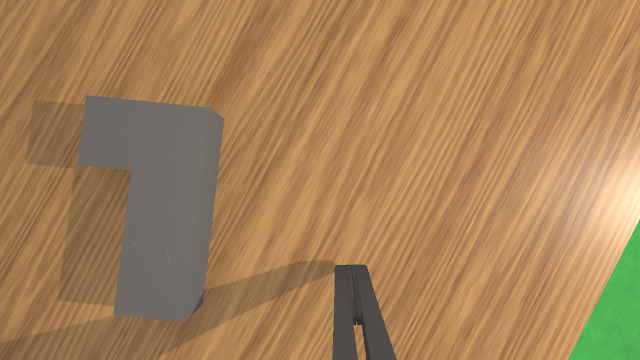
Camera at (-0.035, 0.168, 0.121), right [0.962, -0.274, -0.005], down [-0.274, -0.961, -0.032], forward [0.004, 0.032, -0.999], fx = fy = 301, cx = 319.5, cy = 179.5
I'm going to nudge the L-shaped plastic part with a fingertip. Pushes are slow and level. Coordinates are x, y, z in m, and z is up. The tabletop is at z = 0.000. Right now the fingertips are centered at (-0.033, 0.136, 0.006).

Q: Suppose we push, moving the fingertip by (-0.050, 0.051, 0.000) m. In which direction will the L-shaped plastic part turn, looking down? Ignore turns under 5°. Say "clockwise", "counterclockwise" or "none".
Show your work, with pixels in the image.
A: The push goes from (350, 268) to (187, 175).
In the image, it goes mostly left.
The center of mass is at (163, 193).
The push's line passes above the center of mass.
Pushing left, above the center of mass, turns it counterclockwise.
Answer: counterclockwise

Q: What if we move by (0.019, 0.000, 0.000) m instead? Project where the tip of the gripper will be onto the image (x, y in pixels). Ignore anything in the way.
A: (399, 254)
